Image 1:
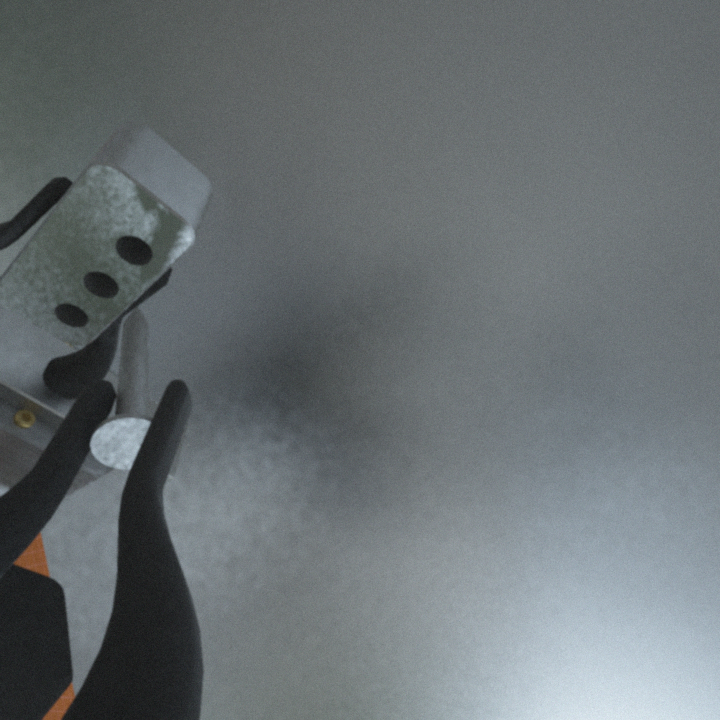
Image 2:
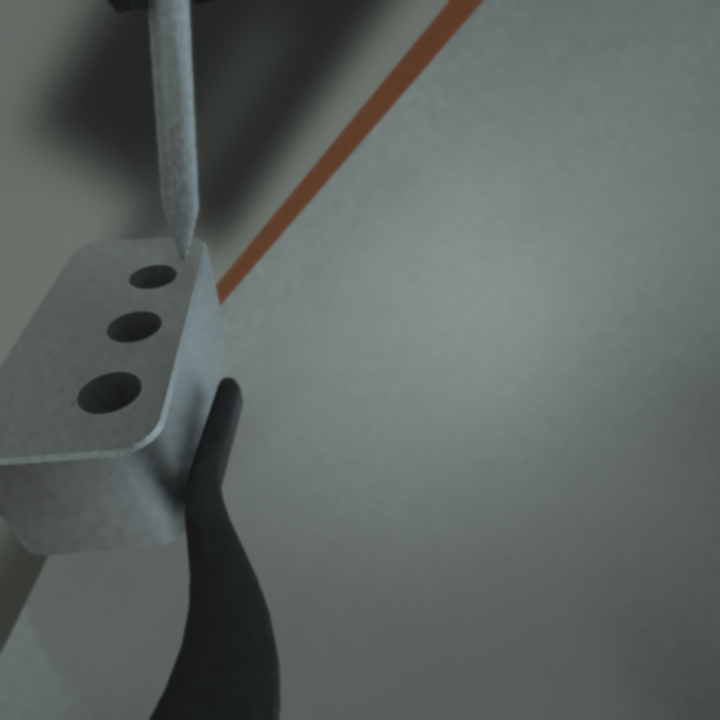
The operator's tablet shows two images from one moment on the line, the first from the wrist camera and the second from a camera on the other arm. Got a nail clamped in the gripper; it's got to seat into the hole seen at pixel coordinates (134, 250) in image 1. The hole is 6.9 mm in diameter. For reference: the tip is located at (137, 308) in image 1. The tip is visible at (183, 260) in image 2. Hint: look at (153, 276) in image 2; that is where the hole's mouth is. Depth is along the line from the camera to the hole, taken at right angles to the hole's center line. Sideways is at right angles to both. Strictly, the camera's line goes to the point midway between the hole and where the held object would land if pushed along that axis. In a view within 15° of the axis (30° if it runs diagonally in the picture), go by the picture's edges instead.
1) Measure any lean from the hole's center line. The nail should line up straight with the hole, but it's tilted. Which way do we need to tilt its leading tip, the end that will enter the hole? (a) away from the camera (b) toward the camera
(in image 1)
b

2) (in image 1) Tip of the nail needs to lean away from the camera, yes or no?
No

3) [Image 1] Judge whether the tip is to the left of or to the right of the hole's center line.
Right

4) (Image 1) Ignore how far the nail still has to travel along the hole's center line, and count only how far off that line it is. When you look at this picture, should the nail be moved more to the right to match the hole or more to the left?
left

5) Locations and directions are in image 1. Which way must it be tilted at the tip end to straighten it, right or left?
right

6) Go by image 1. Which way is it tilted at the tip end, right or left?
left

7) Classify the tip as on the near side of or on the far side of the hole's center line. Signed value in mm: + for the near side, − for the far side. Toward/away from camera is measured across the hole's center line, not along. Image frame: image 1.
-8
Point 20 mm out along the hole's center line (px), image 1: (97, 318)
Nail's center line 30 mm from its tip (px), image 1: (131, 404)
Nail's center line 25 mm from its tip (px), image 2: (171, 45)
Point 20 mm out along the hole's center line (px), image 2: (112, 138)
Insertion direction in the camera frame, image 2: [-0.01, 0.76, 0.65]
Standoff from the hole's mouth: 6 mm
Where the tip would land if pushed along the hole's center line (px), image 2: (192, 298)
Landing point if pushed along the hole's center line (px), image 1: (146, 289)

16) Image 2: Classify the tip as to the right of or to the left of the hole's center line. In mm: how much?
Right, 5 mm

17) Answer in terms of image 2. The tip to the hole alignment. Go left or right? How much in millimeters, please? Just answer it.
Left, 5 mm

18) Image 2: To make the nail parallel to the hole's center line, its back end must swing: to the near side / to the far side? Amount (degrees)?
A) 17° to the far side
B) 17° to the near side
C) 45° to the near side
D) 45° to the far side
B

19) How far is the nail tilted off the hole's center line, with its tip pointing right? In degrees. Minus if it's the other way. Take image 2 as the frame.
-11

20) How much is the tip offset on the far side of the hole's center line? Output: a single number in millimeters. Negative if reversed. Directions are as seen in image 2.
-8

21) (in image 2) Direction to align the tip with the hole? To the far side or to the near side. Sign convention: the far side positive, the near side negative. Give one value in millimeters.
8
